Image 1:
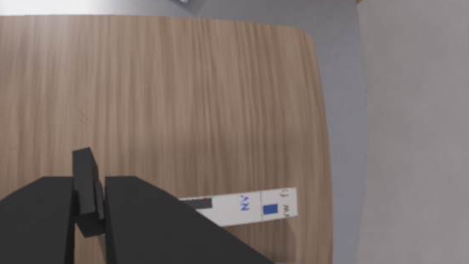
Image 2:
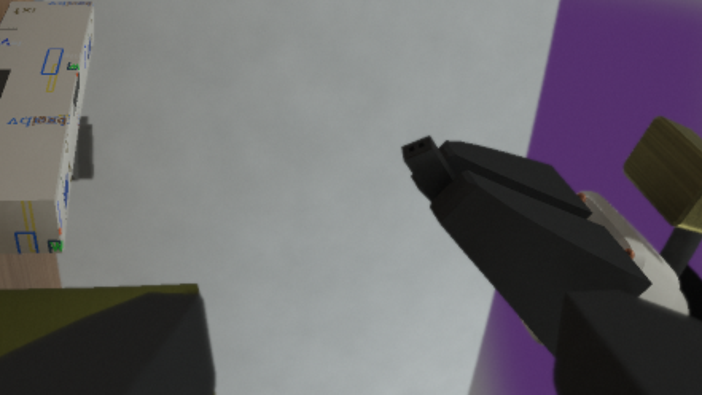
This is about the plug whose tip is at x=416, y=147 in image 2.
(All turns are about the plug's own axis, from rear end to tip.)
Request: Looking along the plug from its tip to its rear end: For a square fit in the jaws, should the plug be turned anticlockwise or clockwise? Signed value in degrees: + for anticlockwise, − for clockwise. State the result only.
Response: 16

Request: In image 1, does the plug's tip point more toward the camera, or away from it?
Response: away

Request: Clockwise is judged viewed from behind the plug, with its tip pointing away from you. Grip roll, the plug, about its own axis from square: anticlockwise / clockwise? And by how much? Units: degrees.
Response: anticlockwise, 16°
